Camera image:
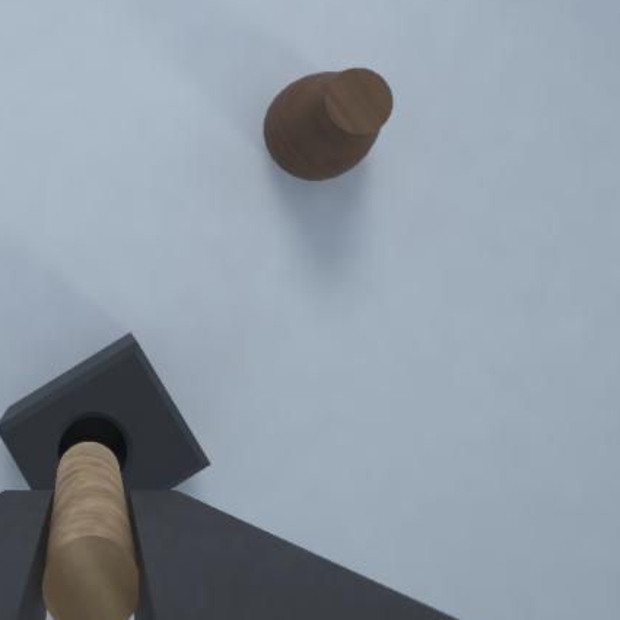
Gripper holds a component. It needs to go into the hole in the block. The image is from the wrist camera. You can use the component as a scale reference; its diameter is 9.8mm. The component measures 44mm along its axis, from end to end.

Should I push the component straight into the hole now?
Yes. It's lined up and straight, so push it straight in.
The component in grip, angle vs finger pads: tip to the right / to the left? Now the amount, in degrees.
left, 1 degree
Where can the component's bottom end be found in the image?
(88, 473)
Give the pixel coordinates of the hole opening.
(92, 453)
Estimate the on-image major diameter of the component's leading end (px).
64 px
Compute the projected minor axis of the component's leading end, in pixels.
62 px
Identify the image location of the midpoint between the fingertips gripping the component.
(91, 513)
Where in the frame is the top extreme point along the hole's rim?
(92, 417)
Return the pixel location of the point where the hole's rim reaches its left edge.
(57, 453)
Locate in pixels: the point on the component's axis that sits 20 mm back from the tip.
(89, 512)
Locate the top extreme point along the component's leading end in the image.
(88, 441)
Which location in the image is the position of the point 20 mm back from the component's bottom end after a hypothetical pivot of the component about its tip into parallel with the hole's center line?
(87, 512)
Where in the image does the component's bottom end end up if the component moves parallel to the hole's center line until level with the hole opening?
(89, 450)
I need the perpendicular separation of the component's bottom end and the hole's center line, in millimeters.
0.9 mm
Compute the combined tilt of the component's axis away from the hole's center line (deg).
1 degree
